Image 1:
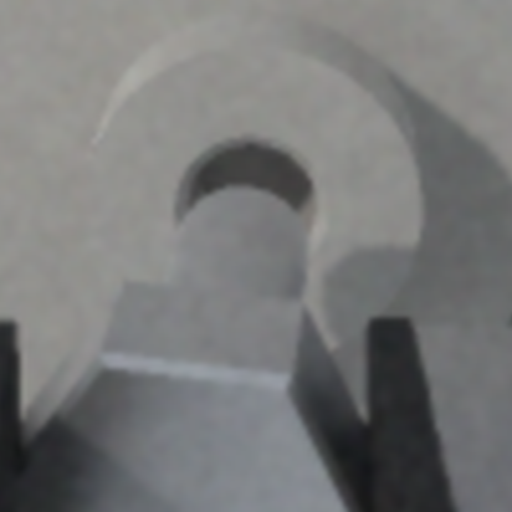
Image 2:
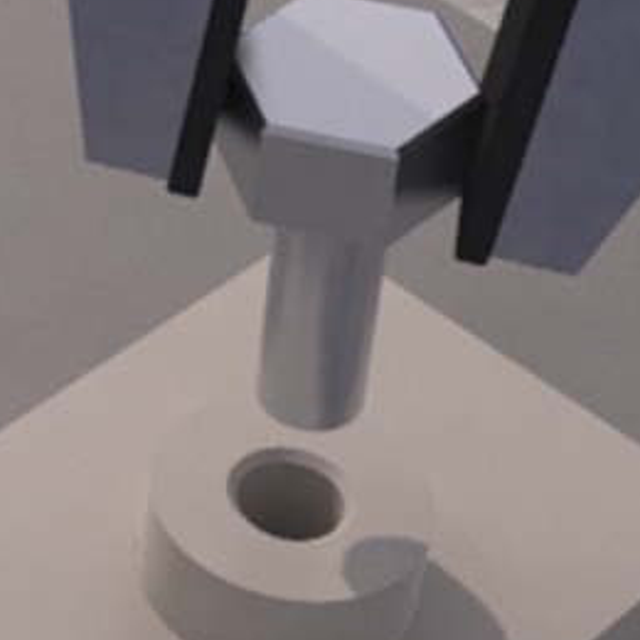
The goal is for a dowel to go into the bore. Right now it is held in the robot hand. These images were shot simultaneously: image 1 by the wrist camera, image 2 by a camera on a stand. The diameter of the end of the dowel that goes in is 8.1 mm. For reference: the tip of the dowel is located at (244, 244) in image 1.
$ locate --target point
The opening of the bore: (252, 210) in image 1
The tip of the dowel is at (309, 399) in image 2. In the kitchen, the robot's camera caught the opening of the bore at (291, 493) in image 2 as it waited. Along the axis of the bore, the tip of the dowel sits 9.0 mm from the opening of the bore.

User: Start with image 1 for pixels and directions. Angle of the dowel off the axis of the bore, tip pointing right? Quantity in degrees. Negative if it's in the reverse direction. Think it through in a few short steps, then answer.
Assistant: Tip at (244, 244)
30 mm back along its center line: (187, 492)
If it were straight, that would be at (221, 468)
The difference has a component of 31.2 px left
At about 20.61 px/mm, that's 31.2 / 20.61 = 1.5 mm
Its rear end leans asin(1.5 / 30) = 3° that way, so its tip points right
So: 3

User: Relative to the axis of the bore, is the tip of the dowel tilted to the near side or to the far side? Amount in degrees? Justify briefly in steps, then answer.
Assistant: Tip at (244, 244)
30 mm back along its center line: (187, 492)
If it were straight, that would be at (221, 468)
The difference has a component of 28.5 px to the far side
At about 18.95 px/mm, that's 28.5 / 18.95 = 1.5 mm
Its rear end leans asin(1.5 / 30) = 3° that way, so its tip points to the near side
So: Near side, 3°

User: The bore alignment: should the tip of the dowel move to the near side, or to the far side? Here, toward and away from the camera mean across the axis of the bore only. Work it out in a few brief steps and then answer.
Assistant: Image 1: tip at (244, 244), bore at (252, 210)
Image 2: tip at (309, 399), bore at (291, 493)
Let g be the gap along the axis, d the offset away from image 1's camera, and s the offset to the right in image 1
s ≈ -0.2 mm
In image 1 it looks 2.1 mm out along the axis: 0.35 g + 0.94 d = 2.1
In image 2 it looks 7.1 mm out along the axis: 0.71 g - 0.7 d - 0.04 s = 7.1
Solving: g = 8.9 mm, d = -1.1 mm
So: Far side
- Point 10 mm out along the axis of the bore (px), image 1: (246, 267)
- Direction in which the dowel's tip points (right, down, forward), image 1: [0.11, -0.26, 0.96]
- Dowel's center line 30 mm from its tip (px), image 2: (349, 94)
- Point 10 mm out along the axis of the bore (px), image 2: (311, 399)
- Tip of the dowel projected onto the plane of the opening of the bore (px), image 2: (291, 483)
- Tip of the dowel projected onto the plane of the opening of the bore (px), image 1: (249, 193)
